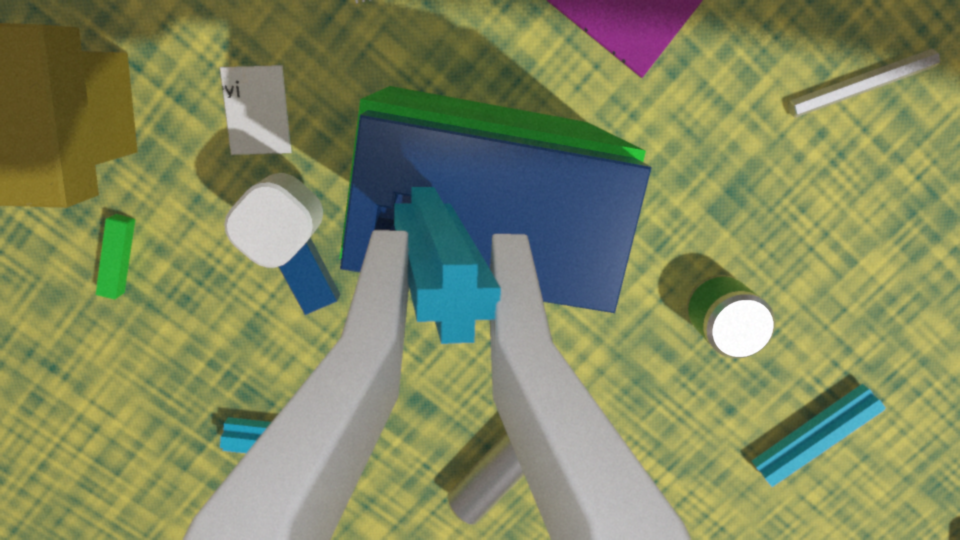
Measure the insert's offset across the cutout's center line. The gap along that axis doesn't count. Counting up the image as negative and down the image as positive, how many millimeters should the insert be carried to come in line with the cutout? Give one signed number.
+4.5 mm
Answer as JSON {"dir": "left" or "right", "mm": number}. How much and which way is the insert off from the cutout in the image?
{"dir": "right", "mm": 5.4}
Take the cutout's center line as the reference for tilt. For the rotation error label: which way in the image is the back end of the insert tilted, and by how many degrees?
Right, 8°
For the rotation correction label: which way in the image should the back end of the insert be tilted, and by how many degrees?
Left, 8°
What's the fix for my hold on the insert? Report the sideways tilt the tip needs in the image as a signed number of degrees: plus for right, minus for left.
8°
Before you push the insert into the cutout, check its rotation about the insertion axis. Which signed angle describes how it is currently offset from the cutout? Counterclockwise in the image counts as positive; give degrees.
+8°
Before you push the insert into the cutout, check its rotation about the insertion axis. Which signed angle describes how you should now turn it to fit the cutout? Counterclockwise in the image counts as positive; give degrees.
-8°
